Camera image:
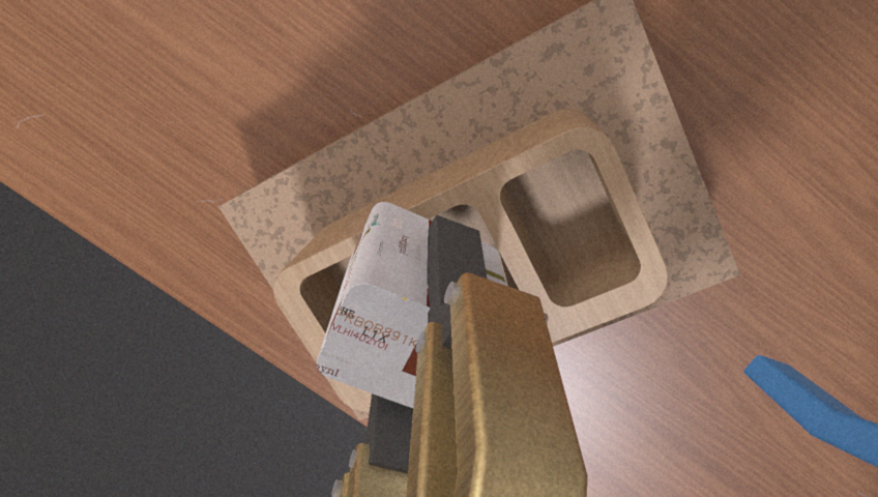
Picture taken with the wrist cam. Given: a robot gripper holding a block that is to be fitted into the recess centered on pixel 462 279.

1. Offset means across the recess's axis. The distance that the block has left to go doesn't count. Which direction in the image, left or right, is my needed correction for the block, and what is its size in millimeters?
Right, 14.5 mm
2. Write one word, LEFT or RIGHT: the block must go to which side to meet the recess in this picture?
RIGHT
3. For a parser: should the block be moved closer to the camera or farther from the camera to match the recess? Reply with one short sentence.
It should be moved farther from the camera.
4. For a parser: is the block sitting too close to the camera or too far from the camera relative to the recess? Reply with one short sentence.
It is too close to the camera.
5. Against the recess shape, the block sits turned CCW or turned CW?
CCW
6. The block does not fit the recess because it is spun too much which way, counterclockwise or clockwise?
counterclockwise
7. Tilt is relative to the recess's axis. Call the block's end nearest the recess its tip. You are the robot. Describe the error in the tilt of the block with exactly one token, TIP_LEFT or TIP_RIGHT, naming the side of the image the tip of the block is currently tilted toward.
TIP_LEFT
